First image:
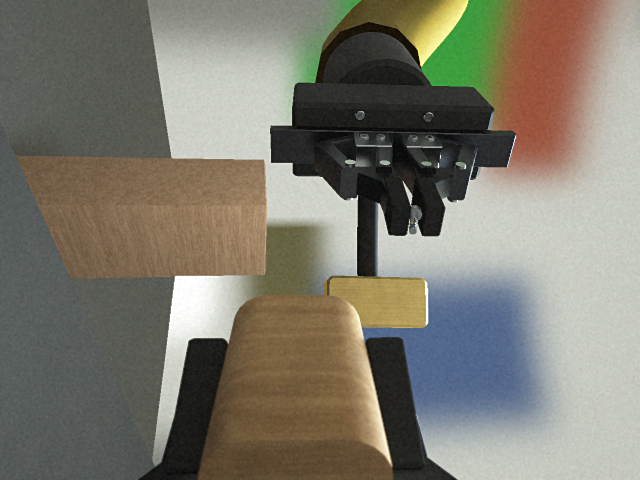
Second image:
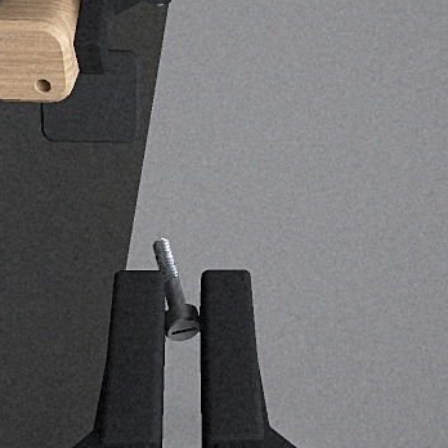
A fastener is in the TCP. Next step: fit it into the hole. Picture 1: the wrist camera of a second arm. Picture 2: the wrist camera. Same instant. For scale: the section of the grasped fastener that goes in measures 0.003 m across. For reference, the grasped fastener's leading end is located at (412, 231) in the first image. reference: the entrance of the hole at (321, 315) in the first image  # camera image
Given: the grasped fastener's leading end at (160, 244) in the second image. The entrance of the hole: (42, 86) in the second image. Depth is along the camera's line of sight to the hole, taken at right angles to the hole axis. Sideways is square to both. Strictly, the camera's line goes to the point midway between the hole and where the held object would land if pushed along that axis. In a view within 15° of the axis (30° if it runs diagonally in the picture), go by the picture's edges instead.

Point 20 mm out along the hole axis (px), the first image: (318, 274)
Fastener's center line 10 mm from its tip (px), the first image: (413, 220)
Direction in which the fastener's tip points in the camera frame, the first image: [-0.21, 0.44, -0.87]
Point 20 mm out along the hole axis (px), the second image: (25, 125)
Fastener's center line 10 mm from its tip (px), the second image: (172, 288)
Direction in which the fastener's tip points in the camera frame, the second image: [-0.27, -0.60, 0.75]
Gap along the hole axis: 70 mm
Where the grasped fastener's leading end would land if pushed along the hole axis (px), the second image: (175, 64)
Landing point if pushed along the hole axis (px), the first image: (481, 344)
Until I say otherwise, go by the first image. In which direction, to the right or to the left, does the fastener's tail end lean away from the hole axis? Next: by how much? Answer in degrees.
15.0° right
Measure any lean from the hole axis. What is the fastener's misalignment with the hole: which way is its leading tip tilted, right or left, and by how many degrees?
Left, 15.0 degrees
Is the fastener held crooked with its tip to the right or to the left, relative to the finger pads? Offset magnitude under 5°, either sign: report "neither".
Left
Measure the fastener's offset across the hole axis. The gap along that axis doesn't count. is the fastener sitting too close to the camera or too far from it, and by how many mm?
too far from the camera, 21 mm
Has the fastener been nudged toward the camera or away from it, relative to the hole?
Away from it
